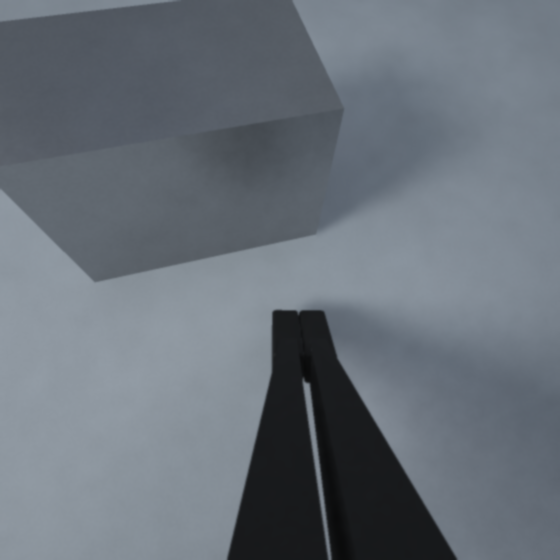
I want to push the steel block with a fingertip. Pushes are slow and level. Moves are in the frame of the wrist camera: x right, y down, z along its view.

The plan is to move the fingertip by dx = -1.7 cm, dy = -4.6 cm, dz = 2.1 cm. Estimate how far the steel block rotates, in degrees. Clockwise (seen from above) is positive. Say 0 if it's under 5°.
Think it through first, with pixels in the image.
The push goes from [297, 322] to [254, 202].
In the image, it goes mostly up.
The center of mass is at [183, 146]. Projected to the push's height, it's at [194, 189].
The push's line passes right of the center of mass.
Pushing up, right of the center of mass, turns it counterclockwise.
Answer: -15

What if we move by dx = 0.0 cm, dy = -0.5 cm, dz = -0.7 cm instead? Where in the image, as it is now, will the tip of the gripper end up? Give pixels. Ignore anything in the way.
[299, 311]

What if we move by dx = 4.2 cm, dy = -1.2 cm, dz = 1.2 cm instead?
[407, 287]
